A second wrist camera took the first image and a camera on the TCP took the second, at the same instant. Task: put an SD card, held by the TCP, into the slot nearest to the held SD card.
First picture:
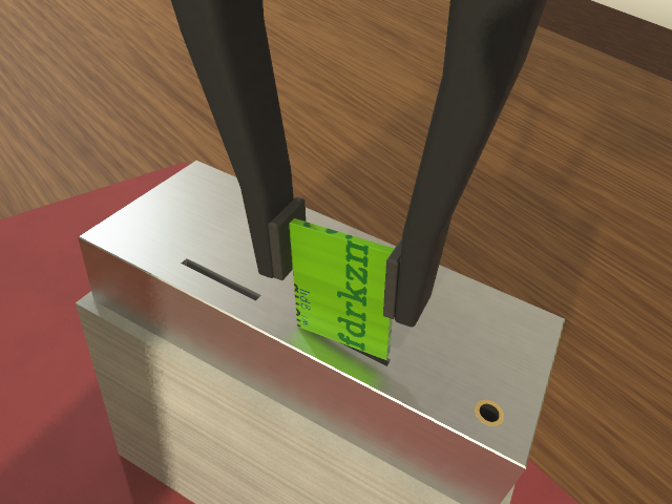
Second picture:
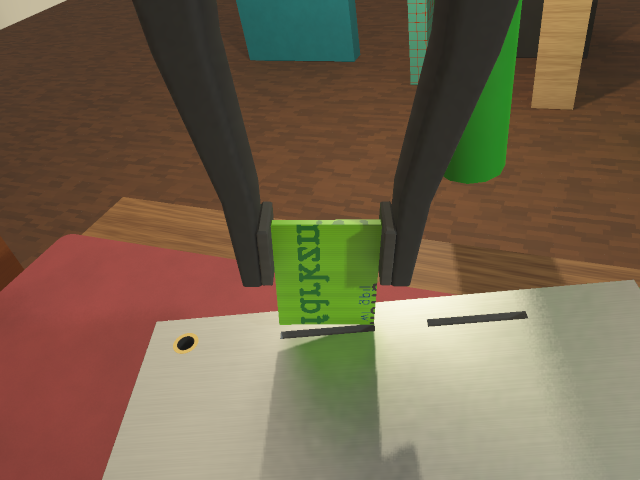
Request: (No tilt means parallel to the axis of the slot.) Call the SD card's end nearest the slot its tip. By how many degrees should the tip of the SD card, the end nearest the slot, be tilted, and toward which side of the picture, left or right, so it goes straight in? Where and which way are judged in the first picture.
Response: 8° to the left
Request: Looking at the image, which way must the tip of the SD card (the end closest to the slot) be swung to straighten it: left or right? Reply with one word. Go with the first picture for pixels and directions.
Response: left
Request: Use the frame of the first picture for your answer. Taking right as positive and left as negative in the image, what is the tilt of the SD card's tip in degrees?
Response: 8°
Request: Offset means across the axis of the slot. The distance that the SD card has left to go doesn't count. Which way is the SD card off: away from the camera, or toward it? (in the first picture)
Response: toward
